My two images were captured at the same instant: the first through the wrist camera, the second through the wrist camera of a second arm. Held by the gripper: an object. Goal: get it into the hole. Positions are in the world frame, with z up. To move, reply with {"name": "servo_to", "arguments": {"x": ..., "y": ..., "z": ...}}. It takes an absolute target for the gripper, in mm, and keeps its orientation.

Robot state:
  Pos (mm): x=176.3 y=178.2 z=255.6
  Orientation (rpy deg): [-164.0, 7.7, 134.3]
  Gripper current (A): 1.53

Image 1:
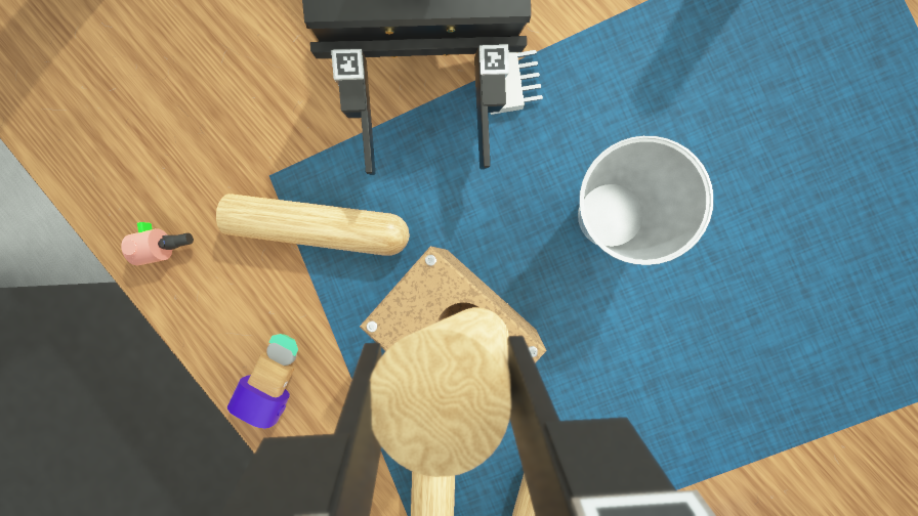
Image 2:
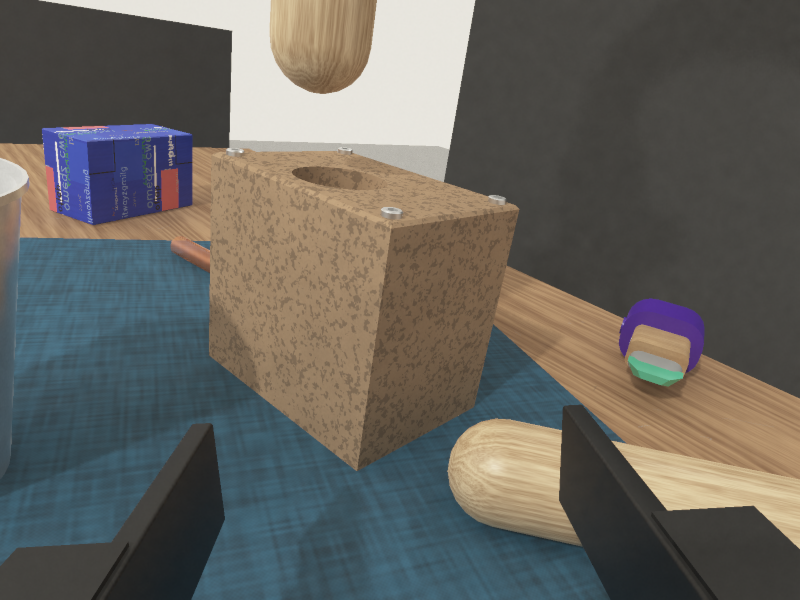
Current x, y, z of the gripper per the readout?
x=176.3 y=178.2 z=255.6
